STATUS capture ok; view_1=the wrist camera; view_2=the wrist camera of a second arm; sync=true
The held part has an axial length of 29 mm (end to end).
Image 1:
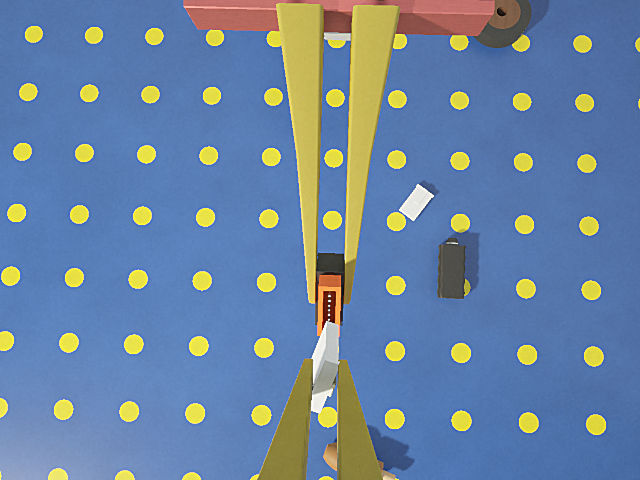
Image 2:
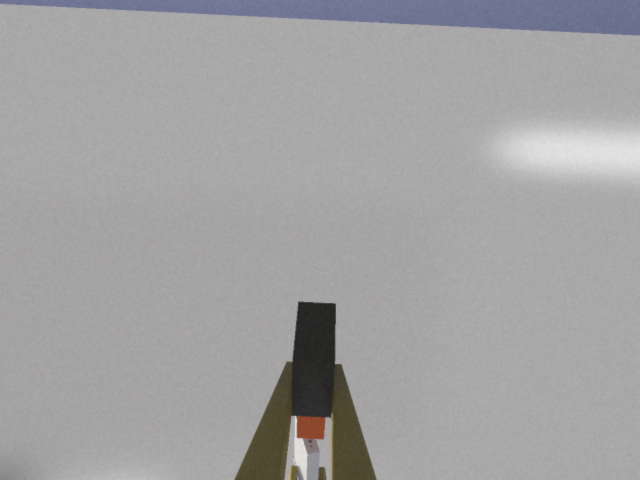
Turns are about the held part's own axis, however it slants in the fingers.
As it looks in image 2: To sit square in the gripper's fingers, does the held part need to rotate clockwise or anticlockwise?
Clockwise
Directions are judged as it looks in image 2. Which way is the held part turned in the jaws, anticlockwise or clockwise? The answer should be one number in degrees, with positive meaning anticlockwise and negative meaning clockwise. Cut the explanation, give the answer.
+18.4
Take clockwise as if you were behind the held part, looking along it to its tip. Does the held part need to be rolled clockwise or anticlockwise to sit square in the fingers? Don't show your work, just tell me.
Anticlockwise
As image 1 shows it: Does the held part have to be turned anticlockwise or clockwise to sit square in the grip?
Anticlockwise
